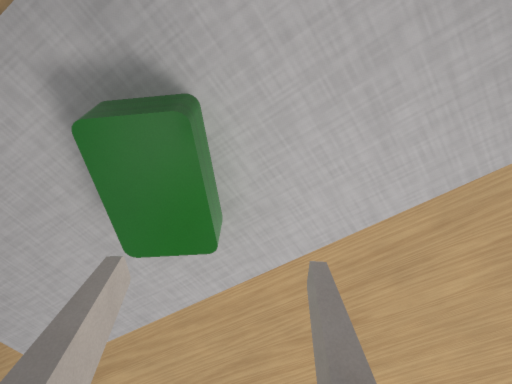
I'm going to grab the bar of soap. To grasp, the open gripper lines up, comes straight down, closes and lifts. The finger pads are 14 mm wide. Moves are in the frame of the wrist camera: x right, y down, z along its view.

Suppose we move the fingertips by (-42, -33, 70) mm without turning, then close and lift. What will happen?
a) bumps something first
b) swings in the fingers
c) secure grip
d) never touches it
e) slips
c

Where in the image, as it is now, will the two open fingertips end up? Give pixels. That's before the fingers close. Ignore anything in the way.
(102, 182) and (216, 184)

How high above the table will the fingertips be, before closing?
14 mm

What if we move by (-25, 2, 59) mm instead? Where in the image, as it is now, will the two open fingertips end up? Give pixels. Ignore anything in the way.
(124, 247) and (244, 250)

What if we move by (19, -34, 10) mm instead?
(184, 176) and (351, 179)
